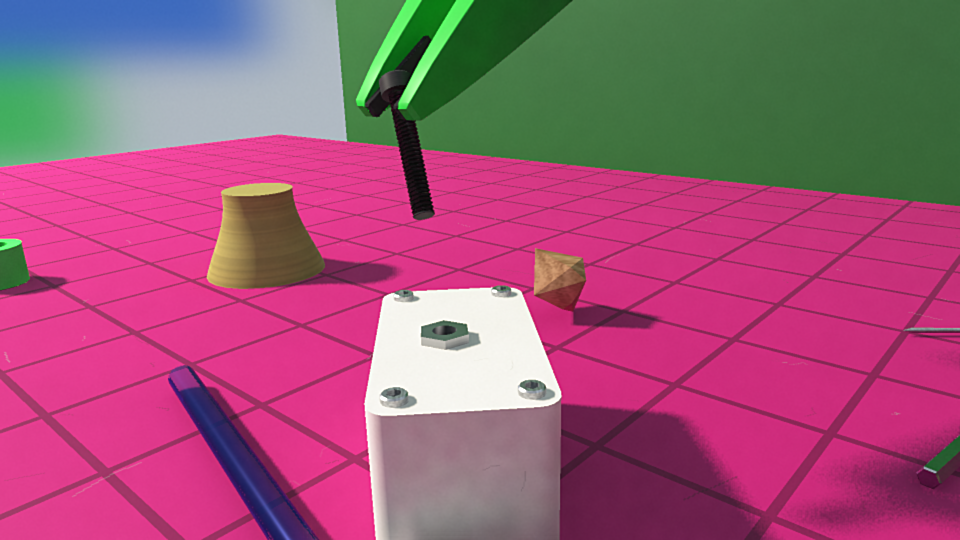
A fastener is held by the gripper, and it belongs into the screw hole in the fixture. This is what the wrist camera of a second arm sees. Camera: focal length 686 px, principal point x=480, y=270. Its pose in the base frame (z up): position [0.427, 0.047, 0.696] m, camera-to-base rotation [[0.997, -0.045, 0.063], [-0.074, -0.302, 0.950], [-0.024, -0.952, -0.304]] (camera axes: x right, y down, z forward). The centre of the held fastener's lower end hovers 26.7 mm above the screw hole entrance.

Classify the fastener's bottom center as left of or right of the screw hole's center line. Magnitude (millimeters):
left, 3.3 mm

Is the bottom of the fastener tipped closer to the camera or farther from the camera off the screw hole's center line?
closer

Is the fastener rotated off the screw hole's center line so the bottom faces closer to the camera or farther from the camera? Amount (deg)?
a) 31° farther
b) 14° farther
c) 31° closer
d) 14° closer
c

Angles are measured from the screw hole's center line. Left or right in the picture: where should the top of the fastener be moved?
Right

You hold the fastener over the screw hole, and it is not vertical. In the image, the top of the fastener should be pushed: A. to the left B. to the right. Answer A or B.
B

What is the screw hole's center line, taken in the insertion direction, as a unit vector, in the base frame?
[0.00, 0.00, -1.00]

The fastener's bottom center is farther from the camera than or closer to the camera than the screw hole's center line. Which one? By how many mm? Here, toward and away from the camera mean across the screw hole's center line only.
closer, 0.4 mm

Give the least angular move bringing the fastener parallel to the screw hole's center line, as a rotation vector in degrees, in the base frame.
[31, 9, 0]

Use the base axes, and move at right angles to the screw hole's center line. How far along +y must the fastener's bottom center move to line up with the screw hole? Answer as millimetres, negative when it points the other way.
0.4
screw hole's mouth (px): x=444, y=330
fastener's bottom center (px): x=424, y=216
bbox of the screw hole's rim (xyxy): [432, 325, 456, 335]
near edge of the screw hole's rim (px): x=444, y=335
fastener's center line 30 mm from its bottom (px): x=398, y=90
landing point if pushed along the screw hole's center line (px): x=429, y=331
